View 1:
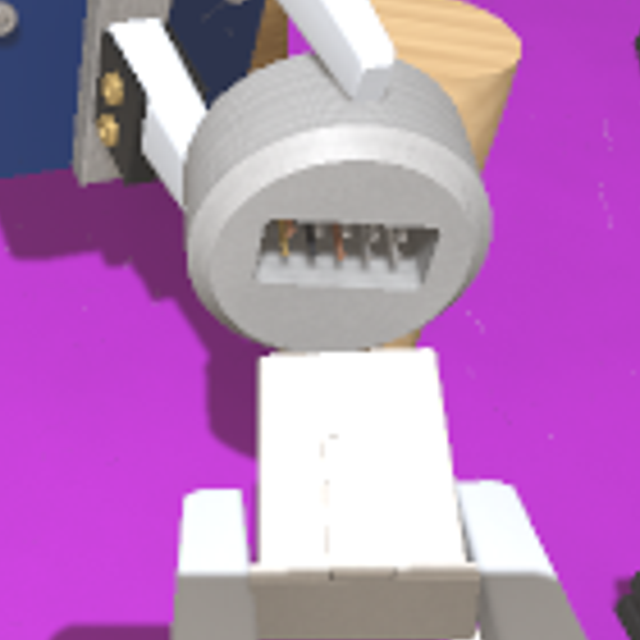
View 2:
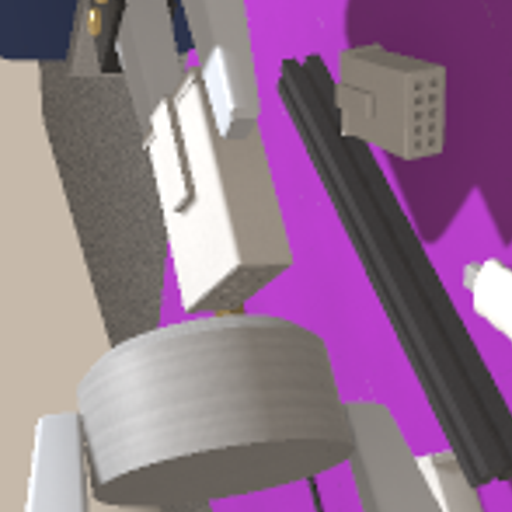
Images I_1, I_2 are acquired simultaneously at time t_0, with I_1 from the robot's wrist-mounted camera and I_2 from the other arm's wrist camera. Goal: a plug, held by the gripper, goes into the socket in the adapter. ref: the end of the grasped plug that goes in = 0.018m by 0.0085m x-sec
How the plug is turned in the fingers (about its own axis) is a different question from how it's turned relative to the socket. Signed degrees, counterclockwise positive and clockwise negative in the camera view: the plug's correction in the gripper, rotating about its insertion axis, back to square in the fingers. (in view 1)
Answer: -7°

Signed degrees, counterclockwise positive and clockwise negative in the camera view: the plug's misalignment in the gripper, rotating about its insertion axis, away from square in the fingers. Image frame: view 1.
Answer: 7°

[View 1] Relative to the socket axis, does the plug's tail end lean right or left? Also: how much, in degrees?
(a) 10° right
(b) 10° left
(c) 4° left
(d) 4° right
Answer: c

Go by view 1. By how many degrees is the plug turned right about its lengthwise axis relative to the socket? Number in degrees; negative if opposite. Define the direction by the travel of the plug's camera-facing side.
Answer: -12

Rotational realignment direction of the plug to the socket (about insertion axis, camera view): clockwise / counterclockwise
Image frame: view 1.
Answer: clockwise

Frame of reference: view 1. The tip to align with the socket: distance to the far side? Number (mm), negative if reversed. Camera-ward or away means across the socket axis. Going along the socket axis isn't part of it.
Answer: -8.8

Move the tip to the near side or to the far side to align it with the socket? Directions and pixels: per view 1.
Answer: Near side

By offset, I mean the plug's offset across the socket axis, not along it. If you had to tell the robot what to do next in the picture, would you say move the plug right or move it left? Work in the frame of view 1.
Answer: I'd say move it right.
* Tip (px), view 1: (346, 378)
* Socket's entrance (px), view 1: (345, 255)
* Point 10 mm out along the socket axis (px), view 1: (357, 322)
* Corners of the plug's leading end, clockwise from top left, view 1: (258, 353), (435, 345), (432, 403), (263, 409)
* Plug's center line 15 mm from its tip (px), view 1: (354, 488)
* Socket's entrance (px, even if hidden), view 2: (186, 359)
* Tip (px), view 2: (236, 290)
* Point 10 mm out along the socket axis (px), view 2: (172, 290)
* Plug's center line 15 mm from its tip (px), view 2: (213, 191)
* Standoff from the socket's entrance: 9.4 mm
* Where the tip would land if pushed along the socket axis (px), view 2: (251, 353)
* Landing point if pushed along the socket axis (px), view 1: (336, 317)

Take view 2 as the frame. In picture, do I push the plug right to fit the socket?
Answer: No
